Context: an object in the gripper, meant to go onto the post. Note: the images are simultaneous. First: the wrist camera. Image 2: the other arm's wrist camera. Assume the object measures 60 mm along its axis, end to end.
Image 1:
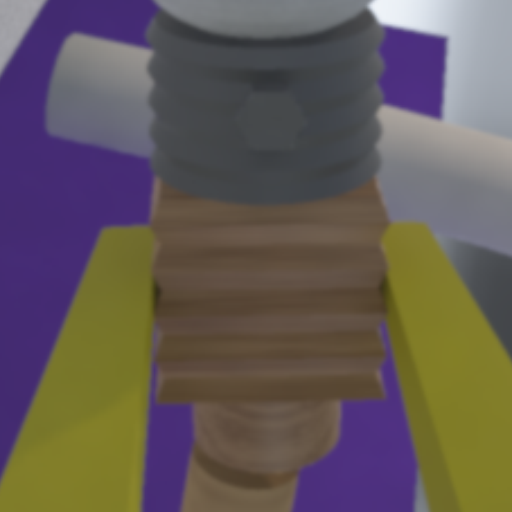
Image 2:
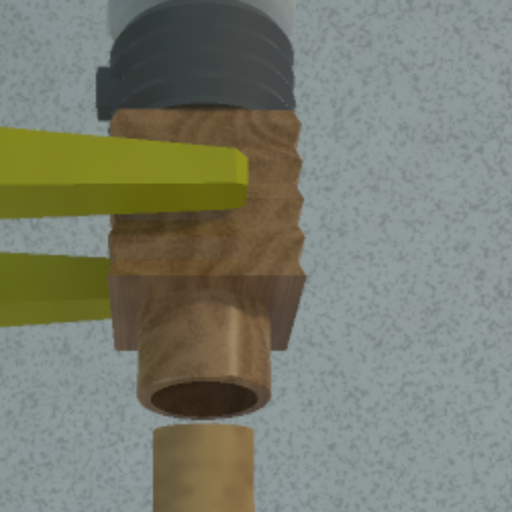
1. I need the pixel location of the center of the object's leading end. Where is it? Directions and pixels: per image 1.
(266, 430)
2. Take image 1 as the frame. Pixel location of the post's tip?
(246, 455)
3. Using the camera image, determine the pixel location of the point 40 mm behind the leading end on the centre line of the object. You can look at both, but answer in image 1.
(265, 97)
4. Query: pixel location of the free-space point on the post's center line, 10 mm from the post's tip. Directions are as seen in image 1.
(260, 378)
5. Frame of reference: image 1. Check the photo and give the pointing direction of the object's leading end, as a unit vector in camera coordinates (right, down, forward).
[0.01, 0.96, 0.29]
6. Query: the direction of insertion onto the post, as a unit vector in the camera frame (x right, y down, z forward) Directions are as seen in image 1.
[-0.16, 0.95, 0.28]
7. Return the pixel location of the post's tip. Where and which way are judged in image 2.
(203, 430)
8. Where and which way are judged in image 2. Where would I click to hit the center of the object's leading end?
(204, 399)
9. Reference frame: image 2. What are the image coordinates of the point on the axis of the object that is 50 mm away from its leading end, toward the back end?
(201, 45)
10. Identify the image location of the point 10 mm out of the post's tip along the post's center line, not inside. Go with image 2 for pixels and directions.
(203, 351)
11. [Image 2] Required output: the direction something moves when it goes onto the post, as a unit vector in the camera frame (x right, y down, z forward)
[0.00, 1.00, -0.09]
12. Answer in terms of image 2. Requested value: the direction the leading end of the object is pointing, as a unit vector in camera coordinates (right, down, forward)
[0.00, 0.97, -0.26]
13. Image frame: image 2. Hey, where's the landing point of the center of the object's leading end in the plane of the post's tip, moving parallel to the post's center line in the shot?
(204, 428)
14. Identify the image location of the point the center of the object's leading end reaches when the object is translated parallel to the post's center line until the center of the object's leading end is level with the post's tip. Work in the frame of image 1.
(261, 457)
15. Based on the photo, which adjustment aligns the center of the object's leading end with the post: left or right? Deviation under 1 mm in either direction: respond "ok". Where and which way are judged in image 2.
ok
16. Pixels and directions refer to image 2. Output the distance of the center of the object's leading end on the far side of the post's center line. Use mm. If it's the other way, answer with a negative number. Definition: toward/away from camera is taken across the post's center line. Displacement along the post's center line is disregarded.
-2
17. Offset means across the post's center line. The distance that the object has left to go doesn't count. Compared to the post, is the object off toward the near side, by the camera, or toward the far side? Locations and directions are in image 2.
Toward the near side, 2 mm.
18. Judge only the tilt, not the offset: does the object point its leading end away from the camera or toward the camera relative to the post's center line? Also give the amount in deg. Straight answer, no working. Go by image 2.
toward, 9.6°
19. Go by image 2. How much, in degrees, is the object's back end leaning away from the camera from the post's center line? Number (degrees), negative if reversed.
9.6
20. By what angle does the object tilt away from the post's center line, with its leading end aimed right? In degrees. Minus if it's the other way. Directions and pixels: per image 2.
0.4
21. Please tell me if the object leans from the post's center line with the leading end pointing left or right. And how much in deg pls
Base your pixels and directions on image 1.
right, 9.5°
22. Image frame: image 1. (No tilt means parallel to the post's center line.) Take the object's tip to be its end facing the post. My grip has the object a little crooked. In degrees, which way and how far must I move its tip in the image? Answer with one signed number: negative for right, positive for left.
9.5°
